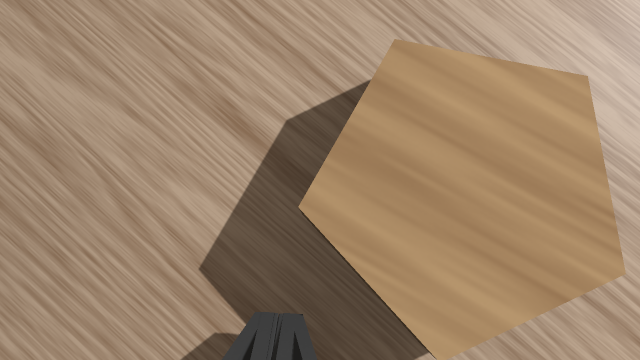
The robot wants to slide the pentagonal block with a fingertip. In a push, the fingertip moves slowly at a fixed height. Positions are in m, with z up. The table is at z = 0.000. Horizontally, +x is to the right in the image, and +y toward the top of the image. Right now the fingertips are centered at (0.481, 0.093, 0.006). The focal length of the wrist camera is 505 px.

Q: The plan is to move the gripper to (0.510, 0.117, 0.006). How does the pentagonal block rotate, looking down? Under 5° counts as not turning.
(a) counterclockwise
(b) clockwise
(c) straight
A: c

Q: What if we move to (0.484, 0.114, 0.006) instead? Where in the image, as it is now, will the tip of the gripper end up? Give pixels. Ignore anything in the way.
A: (289, 257)

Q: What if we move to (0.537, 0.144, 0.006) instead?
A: (486, 143)
